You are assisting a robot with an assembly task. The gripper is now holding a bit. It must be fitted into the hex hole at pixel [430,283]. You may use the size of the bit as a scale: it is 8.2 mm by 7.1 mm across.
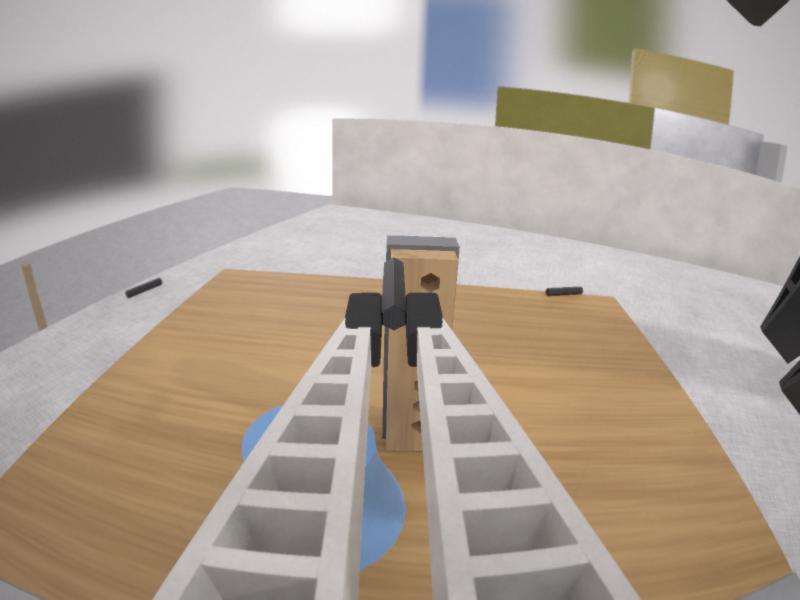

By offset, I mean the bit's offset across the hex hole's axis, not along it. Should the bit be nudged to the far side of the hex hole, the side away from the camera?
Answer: Yes
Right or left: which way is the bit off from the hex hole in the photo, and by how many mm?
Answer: Left, 13.3 mm
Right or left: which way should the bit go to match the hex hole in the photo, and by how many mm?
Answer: Right, 13.3 mm
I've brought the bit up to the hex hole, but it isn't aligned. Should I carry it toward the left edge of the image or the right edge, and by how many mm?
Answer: The right edge, 13.3 mm
